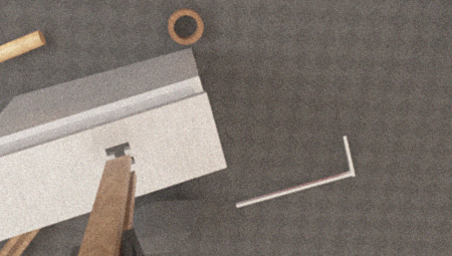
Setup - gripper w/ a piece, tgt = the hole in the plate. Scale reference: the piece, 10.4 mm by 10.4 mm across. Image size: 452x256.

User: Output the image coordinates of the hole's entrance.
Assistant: [120, 156]
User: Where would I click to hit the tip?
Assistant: [121, 168]
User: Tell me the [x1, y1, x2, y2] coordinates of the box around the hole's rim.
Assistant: [105, 142, 134, 170]
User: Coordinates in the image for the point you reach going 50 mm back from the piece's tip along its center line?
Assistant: [110, 223]
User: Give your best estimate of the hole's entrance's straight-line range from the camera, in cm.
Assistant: 22.6 cm
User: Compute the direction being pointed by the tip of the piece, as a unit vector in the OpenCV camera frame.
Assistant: [-0.03, -0.14, 0.99]
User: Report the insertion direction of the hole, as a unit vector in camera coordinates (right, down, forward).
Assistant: [-0.13, -0.22, 0.97]
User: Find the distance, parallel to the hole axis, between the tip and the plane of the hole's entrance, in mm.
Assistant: 12.7 mm
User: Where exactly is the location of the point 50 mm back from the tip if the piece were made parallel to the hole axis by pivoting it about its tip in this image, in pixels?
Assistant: [127, 235]
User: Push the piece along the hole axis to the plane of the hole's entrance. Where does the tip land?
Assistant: [120, 156]
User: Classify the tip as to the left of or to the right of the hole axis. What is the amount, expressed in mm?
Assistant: Right, 0.1 mm
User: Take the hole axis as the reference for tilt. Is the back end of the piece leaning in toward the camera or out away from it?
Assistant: toward
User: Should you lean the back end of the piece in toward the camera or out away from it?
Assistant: away
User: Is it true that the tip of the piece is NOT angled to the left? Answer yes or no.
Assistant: yes
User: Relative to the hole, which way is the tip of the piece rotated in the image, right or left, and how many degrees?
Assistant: Right, 6 degrees
